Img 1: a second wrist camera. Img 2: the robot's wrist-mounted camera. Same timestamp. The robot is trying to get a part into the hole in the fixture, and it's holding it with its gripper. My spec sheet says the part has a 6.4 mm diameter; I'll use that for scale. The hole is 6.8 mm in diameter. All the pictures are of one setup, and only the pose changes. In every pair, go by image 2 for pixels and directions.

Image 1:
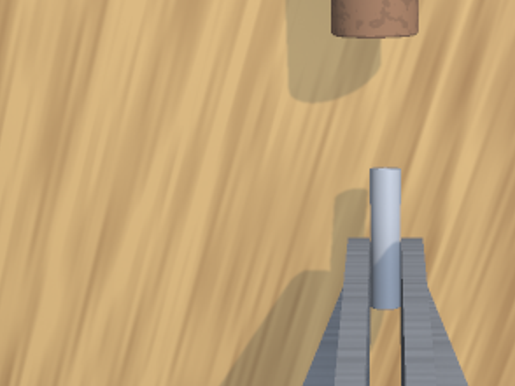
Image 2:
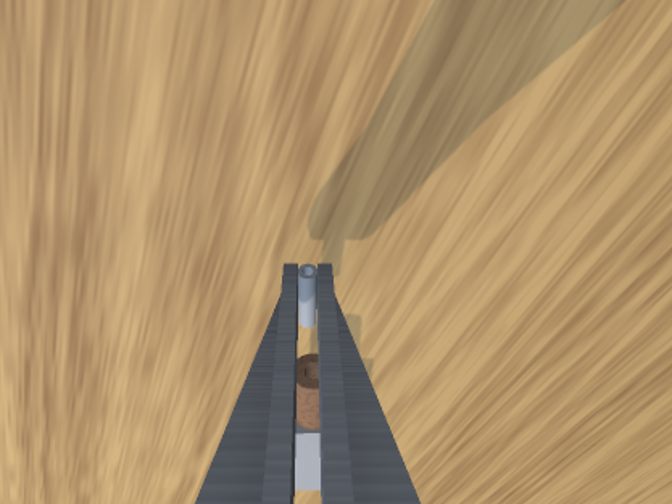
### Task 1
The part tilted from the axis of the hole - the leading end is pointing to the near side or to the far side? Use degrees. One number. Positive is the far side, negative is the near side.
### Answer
8.5
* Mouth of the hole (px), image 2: [313, 370]
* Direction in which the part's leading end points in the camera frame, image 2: [0.00, 0.60, 0.80]

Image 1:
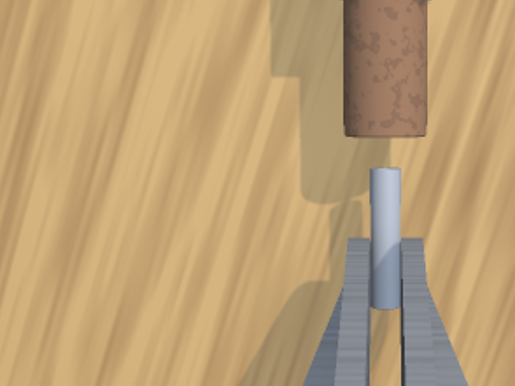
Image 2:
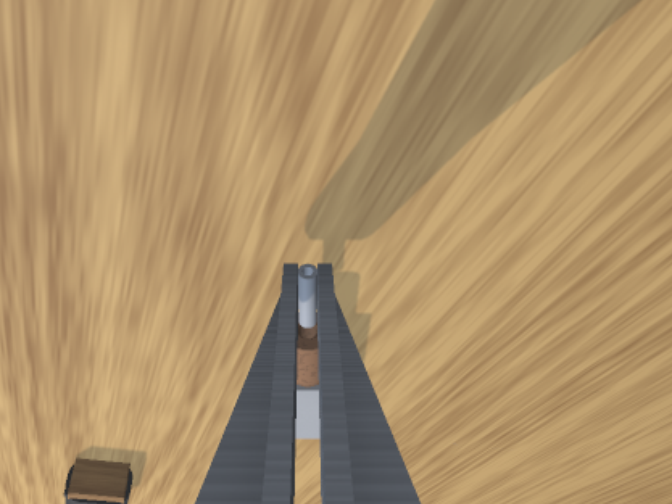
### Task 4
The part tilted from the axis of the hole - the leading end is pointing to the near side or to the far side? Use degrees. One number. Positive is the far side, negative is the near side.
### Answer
0.0
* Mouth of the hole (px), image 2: [307, 330]
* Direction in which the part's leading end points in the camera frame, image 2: [0.00, 0.60, 0.80]

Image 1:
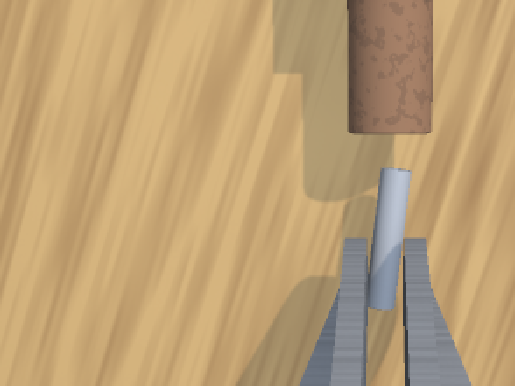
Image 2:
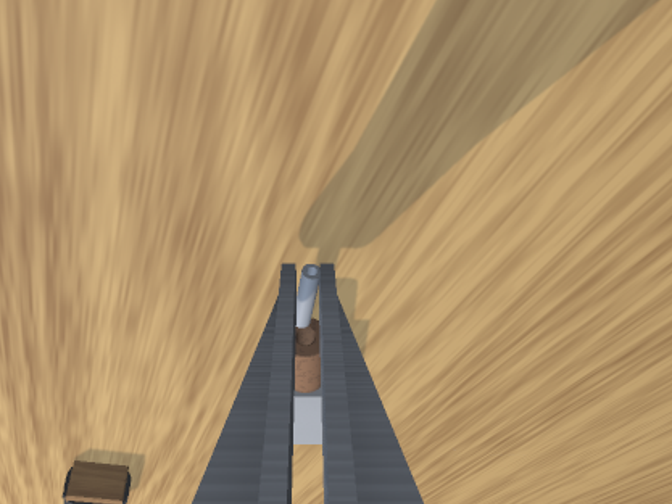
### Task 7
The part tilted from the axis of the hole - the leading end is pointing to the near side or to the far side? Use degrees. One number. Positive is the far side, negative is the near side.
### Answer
-0.1
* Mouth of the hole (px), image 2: [305, 336]
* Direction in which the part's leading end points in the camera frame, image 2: [-0.12, 0.59, 0.80]
